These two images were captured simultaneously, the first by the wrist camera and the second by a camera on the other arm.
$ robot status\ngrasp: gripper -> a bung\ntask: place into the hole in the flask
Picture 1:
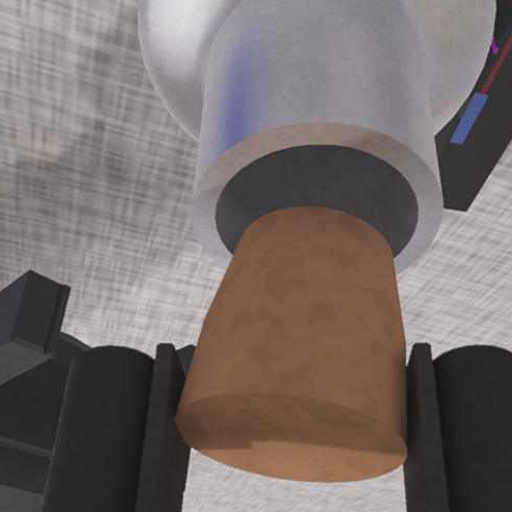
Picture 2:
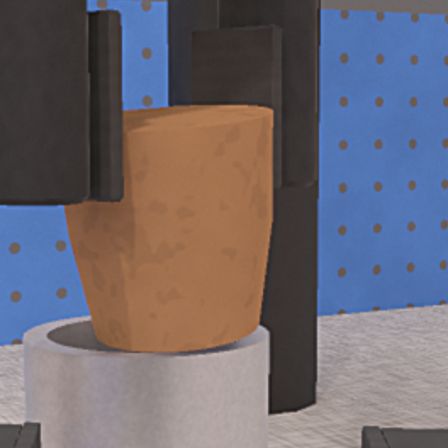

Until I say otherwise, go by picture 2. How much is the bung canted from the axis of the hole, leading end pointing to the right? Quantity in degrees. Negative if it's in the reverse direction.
4
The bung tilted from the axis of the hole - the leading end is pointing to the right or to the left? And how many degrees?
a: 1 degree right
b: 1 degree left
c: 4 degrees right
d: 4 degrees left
c
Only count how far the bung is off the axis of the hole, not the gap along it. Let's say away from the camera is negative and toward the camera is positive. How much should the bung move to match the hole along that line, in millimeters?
-4.1 mm
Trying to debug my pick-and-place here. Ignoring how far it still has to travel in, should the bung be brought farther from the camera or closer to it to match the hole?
Farther
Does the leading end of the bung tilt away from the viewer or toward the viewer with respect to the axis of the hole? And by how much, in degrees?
Away, 6 degrees
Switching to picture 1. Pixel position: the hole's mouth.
[315, 223]
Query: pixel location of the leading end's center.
[315, 259]
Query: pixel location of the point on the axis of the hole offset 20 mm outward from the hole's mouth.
[317, 348]
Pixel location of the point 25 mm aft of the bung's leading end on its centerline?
[293, 417]
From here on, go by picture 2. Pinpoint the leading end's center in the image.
[177, 327]
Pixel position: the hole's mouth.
[146, 332]
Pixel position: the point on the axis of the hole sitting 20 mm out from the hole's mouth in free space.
[145, 189]
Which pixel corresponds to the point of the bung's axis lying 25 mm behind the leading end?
[164, 144]
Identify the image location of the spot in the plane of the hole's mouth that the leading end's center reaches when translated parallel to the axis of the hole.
[177, 338]
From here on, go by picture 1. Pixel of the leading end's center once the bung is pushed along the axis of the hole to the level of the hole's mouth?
[315, 251]
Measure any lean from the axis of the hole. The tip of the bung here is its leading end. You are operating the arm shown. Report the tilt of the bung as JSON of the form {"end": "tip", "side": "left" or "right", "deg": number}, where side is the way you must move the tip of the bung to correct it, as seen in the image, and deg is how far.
{"end": "tip", "side": "left", "deg": 7}
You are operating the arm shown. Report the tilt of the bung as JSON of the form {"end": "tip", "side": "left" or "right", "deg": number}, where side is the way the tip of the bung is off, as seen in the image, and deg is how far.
{"end": "tip", "side": "right", "deg": 7}
